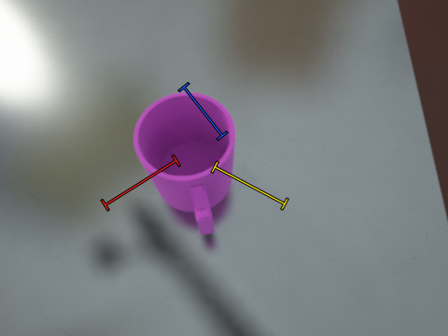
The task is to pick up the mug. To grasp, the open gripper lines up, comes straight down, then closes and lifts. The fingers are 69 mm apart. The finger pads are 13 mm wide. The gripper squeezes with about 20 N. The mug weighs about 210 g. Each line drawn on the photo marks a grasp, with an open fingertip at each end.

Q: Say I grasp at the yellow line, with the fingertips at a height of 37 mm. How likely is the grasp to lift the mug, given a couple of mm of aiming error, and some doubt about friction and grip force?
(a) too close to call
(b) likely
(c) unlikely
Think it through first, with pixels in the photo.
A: Open fingertips: (214, 166) and (284, 203)
Way in: clear.
The fingers overlap it by 45 mm from their tips.
Width at the pads: 6 mm
Once gripped, the pads press on it head-on.
Weight: about 210 g
Center of mass: (191, 165), 34 mm horizontally from the middle of where it's gripped
The pads can hold that.
Answer: b
